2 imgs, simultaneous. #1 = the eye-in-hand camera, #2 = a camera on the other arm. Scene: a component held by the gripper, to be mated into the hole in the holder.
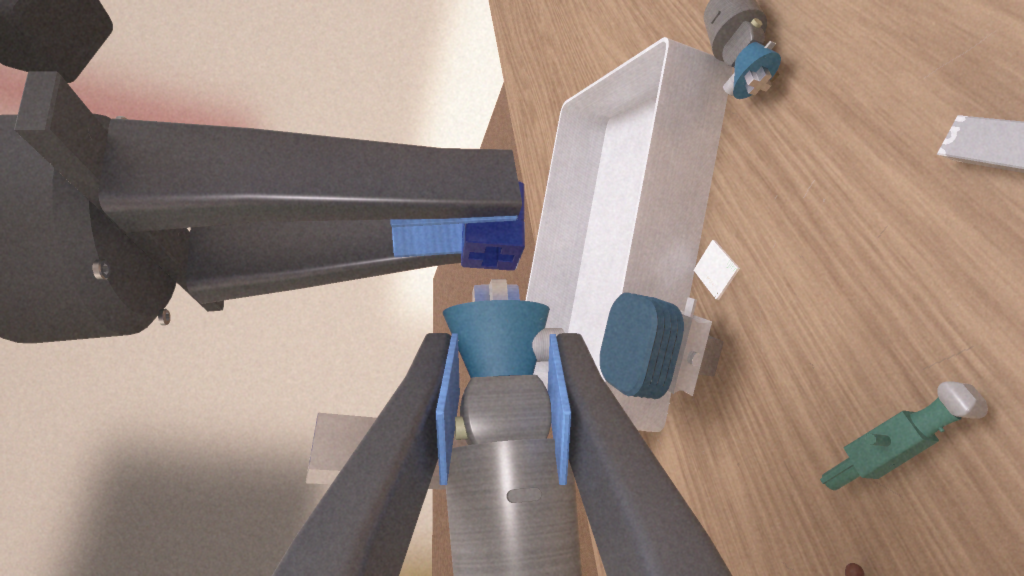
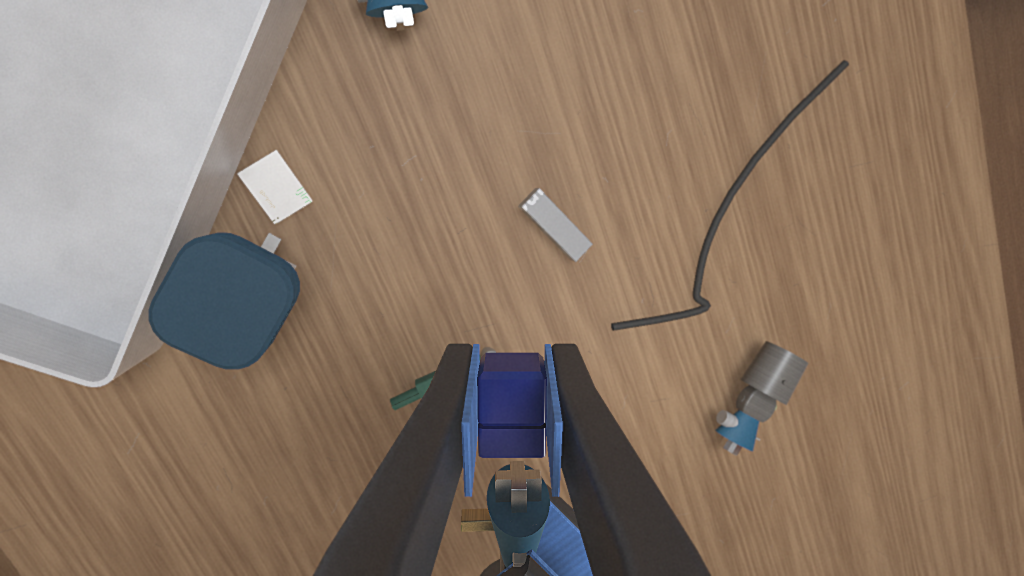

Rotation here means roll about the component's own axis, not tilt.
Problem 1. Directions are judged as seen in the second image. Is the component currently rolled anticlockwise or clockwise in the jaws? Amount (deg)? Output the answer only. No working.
Anticlockwise, 10°
